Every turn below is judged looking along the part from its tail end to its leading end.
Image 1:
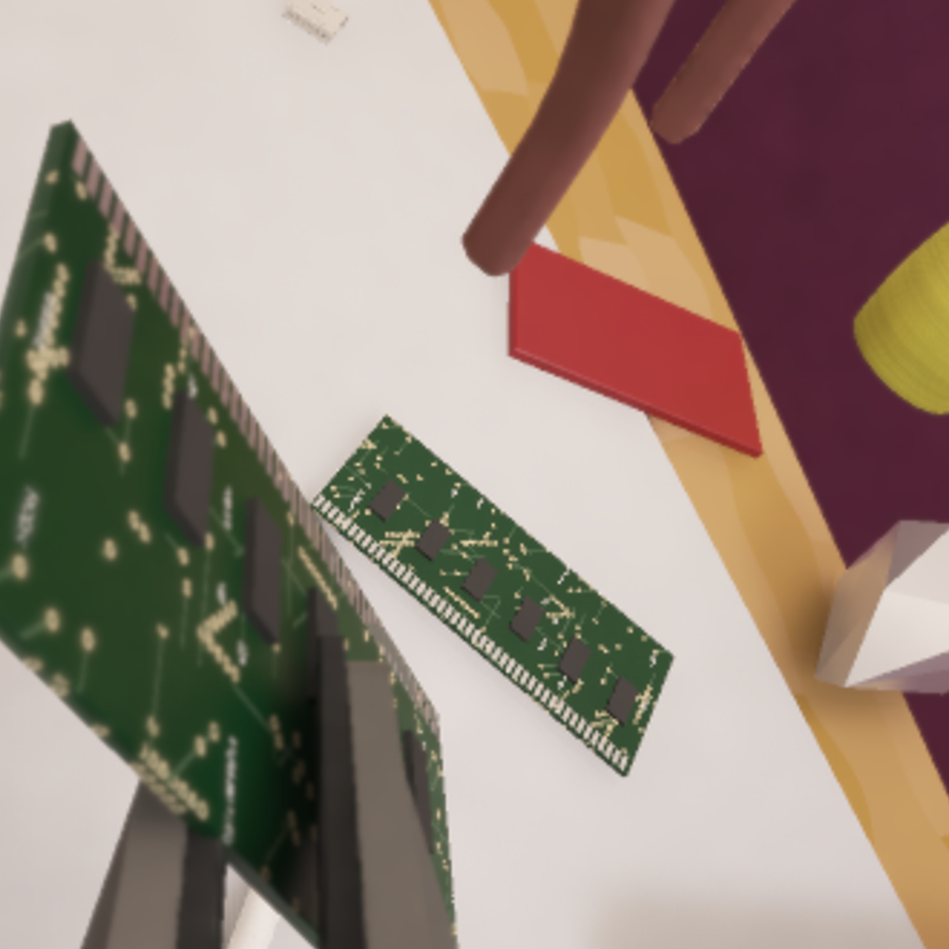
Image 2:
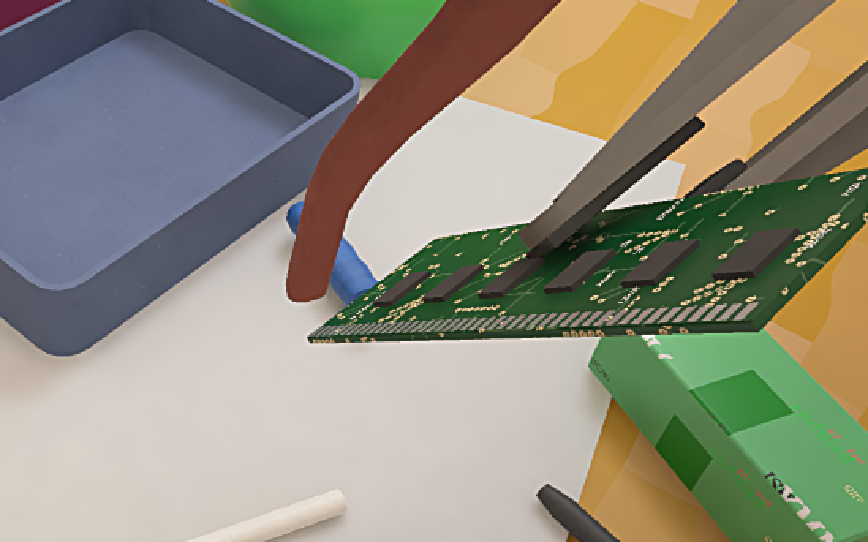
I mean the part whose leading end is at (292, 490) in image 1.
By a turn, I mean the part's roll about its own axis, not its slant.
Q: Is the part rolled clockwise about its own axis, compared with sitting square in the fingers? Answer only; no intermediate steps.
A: no
